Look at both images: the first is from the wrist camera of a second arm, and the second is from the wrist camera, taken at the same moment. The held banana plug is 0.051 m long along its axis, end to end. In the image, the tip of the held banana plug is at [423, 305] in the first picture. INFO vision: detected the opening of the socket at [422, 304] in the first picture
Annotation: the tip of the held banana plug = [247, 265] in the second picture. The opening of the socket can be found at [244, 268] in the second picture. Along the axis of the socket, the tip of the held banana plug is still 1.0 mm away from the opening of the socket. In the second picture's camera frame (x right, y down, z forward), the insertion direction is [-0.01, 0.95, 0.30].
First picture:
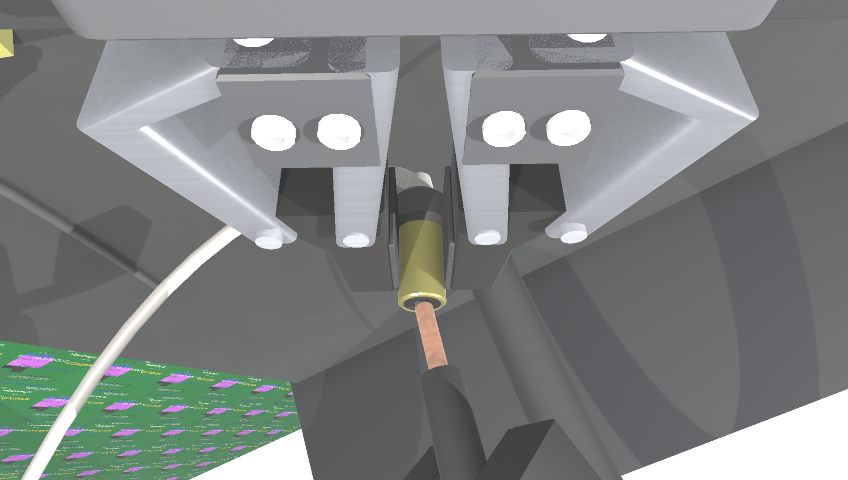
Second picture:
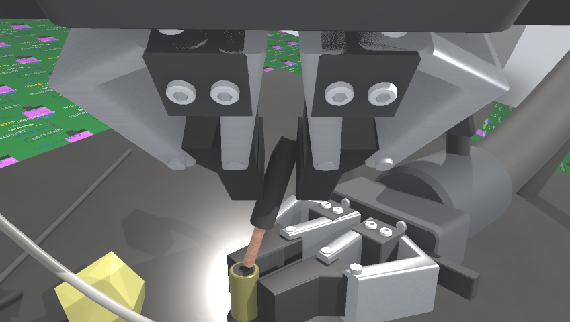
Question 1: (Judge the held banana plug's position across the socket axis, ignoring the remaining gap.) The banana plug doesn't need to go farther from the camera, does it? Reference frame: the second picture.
No, it doesn't.
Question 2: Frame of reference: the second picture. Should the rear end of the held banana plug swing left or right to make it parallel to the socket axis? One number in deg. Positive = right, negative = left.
-17
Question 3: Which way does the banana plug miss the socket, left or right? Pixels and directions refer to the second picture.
right
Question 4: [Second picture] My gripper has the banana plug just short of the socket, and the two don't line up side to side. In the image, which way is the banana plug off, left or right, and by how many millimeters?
Right, 1.4 mm
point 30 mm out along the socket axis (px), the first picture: [425, 443]
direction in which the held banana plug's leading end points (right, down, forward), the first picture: [-0.20, -0.72, 0.67]
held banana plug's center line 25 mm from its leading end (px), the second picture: [267, 206]
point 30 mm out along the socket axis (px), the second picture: [241, 194]
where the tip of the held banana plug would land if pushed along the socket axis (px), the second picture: [247, 267]
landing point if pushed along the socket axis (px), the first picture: [422, 301]
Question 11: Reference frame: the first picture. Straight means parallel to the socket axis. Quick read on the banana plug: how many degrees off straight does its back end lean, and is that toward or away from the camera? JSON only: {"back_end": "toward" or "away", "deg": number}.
{"back_end": "toward", "deg": 14}
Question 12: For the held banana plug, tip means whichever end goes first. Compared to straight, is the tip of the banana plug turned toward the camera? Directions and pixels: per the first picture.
No
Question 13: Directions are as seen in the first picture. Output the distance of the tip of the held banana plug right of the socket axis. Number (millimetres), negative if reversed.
0.2
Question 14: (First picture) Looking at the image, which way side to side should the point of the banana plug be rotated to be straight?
Right
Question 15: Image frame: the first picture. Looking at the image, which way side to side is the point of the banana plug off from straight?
Left
